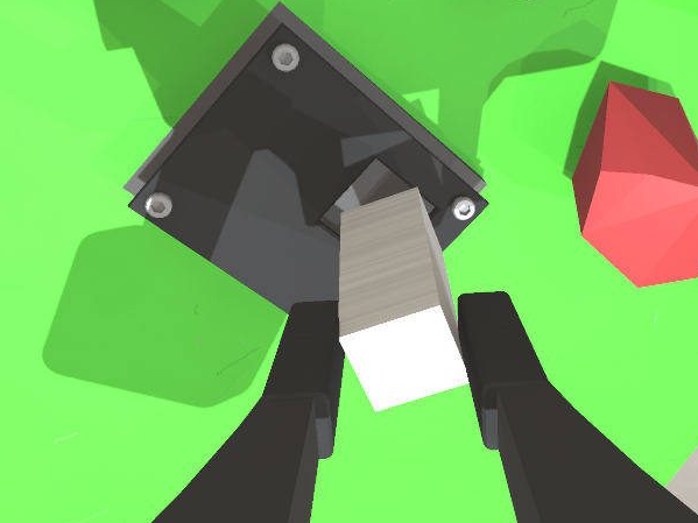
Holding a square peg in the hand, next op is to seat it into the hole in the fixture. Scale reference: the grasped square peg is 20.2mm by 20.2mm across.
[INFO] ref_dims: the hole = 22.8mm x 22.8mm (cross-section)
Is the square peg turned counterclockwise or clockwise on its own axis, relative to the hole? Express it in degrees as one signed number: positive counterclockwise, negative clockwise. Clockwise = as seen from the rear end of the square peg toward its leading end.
-26

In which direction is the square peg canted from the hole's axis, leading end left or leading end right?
Right

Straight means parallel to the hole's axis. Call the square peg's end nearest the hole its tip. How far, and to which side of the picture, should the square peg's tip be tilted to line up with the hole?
8° to the left

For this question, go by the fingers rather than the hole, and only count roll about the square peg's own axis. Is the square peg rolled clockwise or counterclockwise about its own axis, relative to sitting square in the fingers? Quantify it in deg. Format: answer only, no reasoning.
17° counterclockwise

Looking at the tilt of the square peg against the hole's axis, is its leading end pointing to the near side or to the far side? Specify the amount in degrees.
2° to the near side
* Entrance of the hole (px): (378, 215)
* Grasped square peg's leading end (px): (392, 232)
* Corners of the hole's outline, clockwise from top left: (376, 159), (437, 210), (380, 269), (318, 222)
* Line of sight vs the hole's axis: 26°
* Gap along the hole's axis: 10.1 mm
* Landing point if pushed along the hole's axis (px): (385, 216)
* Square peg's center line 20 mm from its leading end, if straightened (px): (407, 270)
